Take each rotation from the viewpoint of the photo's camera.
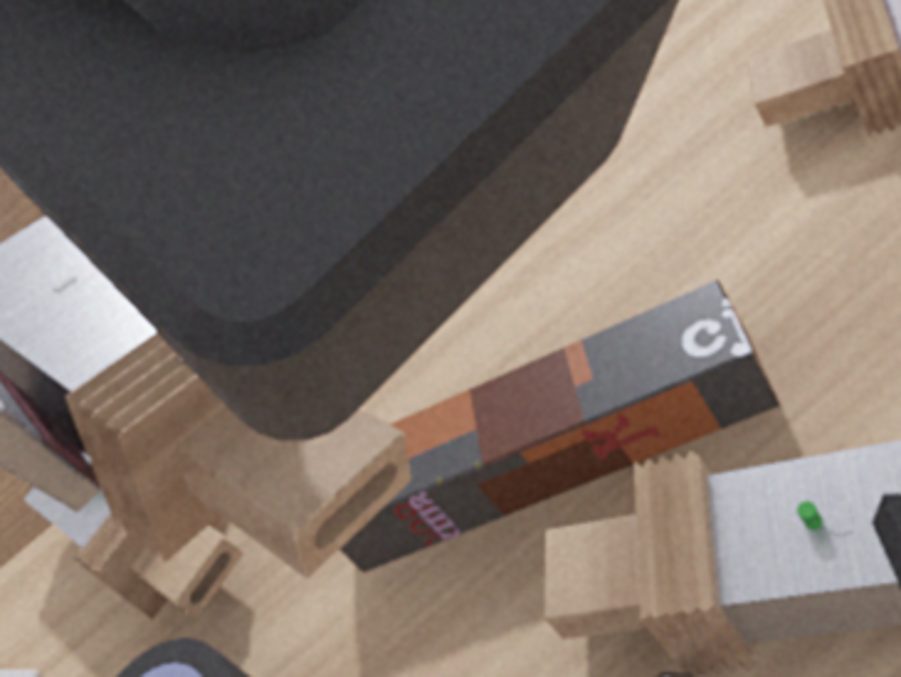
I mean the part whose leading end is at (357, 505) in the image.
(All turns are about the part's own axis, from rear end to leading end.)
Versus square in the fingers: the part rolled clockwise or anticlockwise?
clockwise
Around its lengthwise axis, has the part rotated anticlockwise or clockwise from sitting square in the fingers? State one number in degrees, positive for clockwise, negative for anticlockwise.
19
